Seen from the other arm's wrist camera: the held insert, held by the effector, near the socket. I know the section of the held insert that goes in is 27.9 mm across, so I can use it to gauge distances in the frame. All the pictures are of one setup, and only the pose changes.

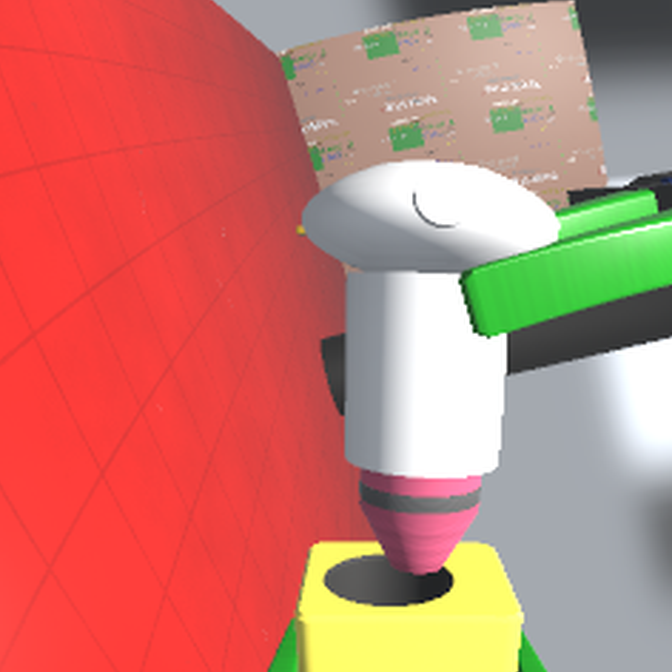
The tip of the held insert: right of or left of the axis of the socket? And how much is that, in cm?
right, 0.65 cm

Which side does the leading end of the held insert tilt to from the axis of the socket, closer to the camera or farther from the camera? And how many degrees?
0°

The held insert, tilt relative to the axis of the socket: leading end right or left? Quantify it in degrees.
left, 1°

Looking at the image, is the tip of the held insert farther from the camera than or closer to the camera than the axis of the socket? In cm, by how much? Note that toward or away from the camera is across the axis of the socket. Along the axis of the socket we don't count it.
farther, 0.51 cm
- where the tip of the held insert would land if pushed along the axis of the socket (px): (416, 570)
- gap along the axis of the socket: 0.20 cm

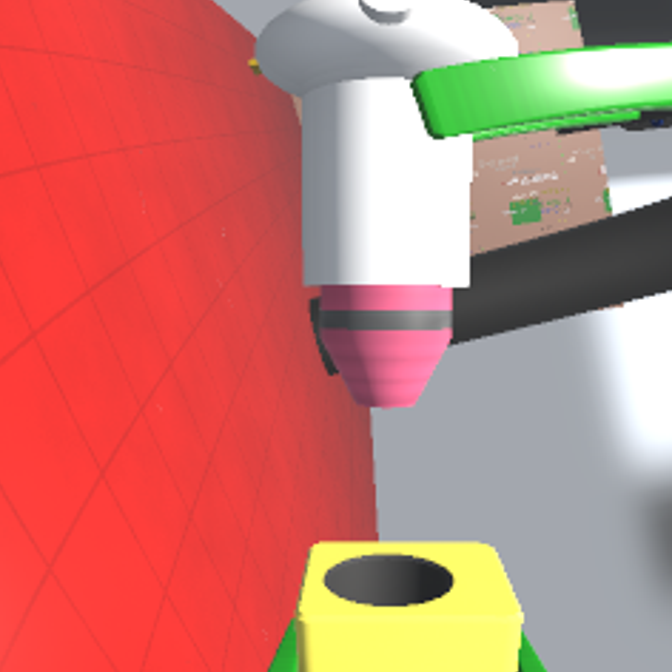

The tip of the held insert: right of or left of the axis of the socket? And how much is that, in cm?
left, 0.12 cm

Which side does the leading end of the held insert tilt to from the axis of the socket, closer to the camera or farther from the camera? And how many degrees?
0°

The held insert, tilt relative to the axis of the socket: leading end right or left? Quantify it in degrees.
0°

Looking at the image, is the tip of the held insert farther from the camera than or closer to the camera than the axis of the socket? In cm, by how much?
farther, 0.26 cm
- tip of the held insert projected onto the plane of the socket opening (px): (384, 573)
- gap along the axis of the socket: 4.12 cm

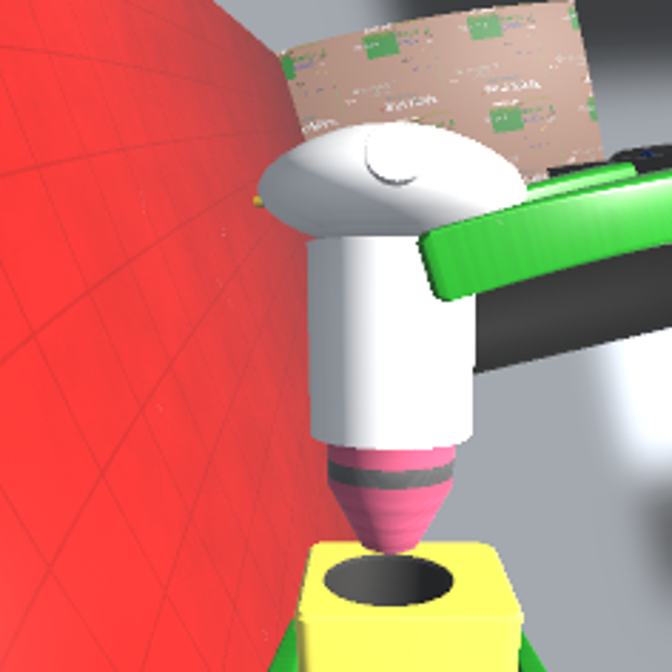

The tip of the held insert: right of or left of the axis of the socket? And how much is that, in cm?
0.00 cm

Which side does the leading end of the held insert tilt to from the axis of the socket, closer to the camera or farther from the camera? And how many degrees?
0°

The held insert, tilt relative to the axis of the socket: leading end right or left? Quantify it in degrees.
0°

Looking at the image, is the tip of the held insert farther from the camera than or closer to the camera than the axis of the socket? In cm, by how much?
0.00 cm
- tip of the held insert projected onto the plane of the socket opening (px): (389, 578)
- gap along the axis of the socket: 0.89 cm

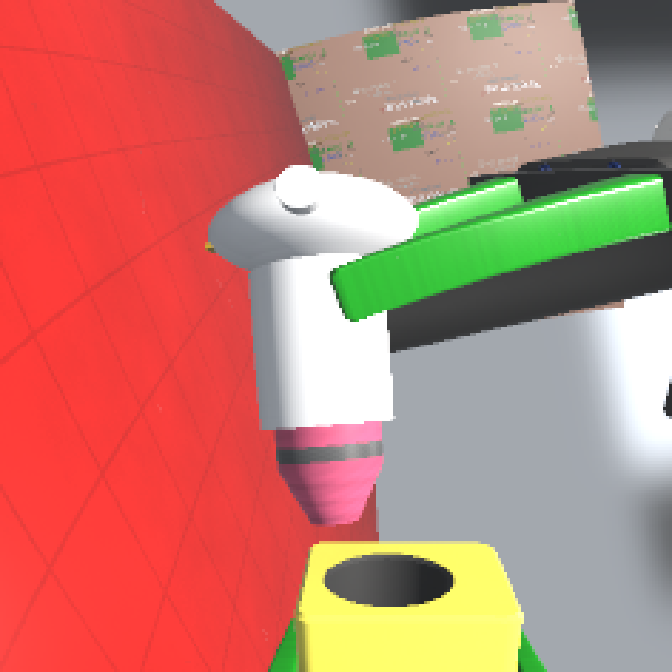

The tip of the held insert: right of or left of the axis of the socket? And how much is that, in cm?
left, 1.35 cm

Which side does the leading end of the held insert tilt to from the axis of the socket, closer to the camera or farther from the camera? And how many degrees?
closer, 9°

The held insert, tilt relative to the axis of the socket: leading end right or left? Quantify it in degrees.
right, 4°

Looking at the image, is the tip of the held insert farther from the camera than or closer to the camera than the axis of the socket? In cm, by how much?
farther, 2.69 cm
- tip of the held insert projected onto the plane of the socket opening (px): (335, 538)
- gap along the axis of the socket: 0.53 cm

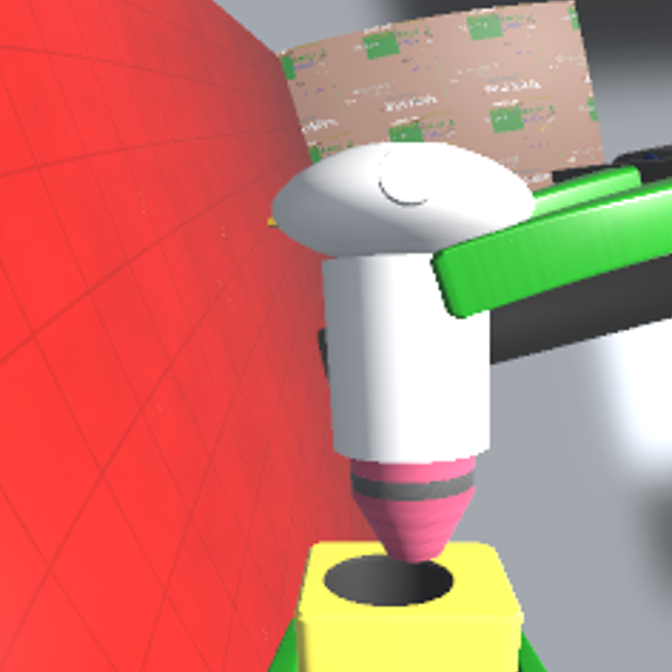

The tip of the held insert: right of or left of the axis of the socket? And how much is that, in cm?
right, 0.59 cm

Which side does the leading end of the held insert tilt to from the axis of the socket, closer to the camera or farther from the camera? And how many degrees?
farther, 1°

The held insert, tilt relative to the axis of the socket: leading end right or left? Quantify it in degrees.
right, 3°

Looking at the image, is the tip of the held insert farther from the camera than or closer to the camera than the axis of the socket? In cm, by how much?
farther, 0.32 cm
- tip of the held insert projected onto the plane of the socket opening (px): (413, 573)
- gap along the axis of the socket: 0.57 cm

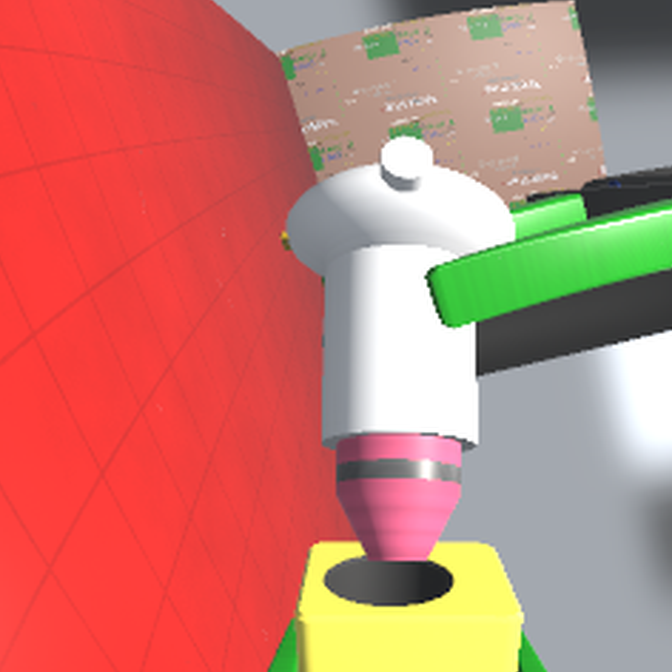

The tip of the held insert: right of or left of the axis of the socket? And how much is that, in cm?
right, 0.18 cm

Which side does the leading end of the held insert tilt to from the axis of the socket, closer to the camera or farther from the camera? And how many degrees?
closer, 22°

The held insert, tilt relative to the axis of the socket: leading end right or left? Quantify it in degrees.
0°

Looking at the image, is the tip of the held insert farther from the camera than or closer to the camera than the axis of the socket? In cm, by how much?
closer, 0.61 cm
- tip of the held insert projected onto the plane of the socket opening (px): (396, 588)
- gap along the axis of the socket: 0.70 cm

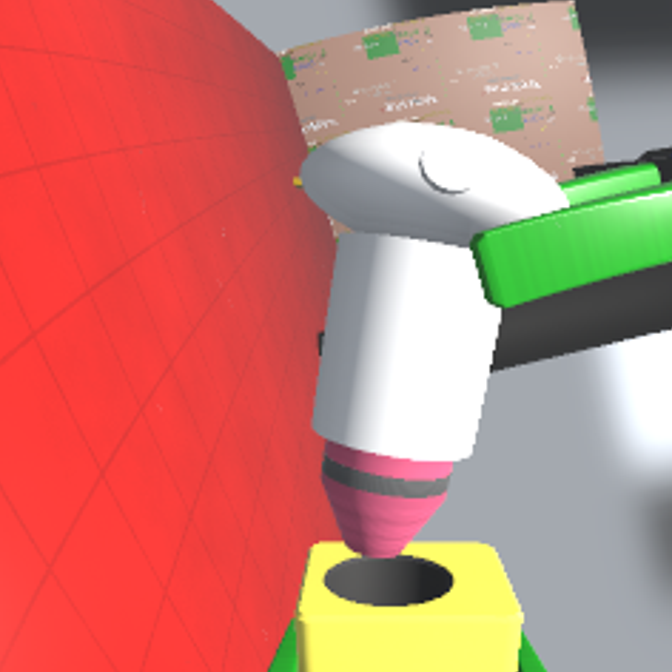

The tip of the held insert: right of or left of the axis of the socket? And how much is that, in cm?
left, 0.38 cm

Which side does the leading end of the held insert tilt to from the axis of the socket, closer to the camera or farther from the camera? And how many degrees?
farther, 1°

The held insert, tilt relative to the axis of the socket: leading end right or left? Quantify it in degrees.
left, 9°

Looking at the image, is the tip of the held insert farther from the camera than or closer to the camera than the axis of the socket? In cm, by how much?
closer, 0.19 cm
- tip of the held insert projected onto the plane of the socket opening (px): (372, 581)
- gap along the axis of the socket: 0.88 cm

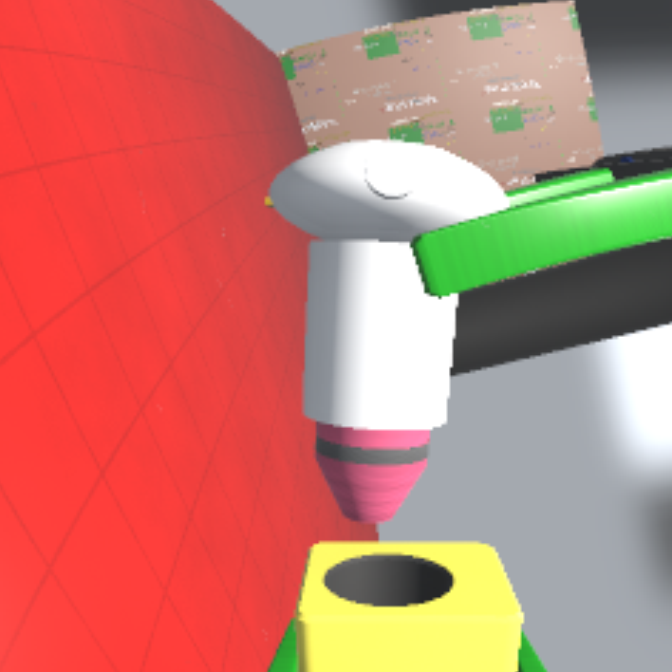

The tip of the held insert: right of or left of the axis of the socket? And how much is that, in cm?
left, 0.53 cm

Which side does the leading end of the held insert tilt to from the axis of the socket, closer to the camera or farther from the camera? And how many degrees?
farther, 1°

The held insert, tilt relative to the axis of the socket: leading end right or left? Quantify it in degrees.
left, 4°

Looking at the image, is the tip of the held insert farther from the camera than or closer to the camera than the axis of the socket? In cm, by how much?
farther, 1.93 cm
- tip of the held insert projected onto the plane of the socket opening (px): (367, 548)
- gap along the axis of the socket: 0.95 cm
